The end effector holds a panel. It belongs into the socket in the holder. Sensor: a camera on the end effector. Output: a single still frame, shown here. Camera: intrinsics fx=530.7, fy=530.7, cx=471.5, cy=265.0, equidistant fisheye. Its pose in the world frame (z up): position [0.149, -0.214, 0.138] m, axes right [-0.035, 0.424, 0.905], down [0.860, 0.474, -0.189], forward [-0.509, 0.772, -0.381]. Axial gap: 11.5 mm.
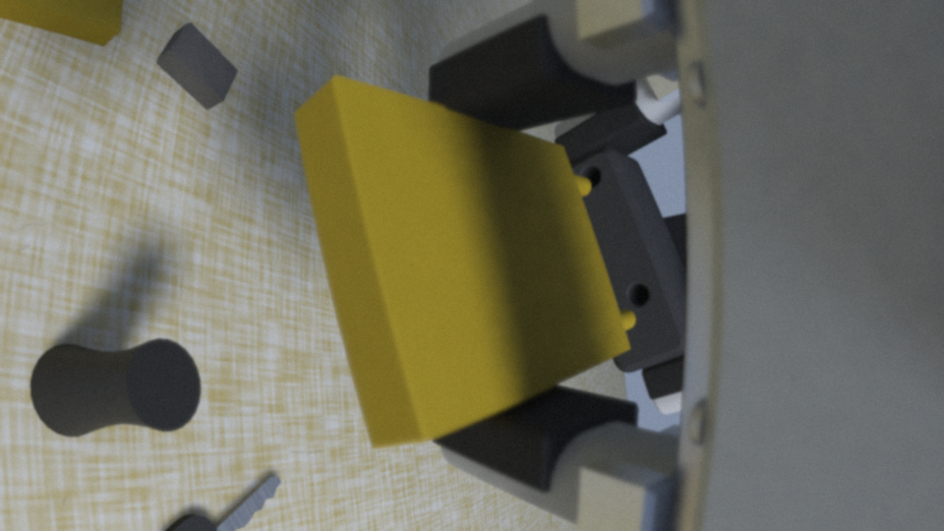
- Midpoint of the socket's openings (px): (614, 234)
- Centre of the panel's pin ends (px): (605, 251)
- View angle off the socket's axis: 21 degrees
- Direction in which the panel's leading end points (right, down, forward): [0.60, -0.03, 0.80]
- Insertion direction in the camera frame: [0.59, -0.02, 0.81]
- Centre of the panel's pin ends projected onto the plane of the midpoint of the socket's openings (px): (621, 251)
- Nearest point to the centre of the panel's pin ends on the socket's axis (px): (598, 232)
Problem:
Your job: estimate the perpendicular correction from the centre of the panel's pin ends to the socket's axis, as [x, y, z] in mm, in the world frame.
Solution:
[-4.5, -2.1, -1.0]
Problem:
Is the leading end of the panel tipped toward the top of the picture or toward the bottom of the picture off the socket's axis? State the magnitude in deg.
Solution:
0 degrees
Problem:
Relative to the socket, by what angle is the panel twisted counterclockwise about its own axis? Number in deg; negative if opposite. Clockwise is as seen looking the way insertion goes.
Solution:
-3
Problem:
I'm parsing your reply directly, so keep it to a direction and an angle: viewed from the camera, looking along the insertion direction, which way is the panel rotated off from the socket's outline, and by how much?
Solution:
clockwise 3°
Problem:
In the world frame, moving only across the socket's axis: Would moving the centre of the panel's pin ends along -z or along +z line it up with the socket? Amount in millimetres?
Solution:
-z, 1.0 mm
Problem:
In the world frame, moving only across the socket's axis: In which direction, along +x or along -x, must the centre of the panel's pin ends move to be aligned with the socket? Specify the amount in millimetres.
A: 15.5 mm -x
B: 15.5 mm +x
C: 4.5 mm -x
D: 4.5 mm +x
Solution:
C
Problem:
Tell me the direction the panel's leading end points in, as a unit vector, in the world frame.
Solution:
[-0.45, 0.86, 0.24]
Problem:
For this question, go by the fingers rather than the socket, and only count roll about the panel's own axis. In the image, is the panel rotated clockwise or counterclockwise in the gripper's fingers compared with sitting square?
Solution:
counterclockwise
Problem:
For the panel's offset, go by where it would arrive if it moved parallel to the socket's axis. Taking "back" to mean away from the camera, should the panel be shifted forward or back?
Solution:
back
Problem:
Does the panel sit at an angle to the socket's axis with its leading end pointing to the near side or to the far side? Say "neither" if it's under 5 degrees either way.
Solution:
neither
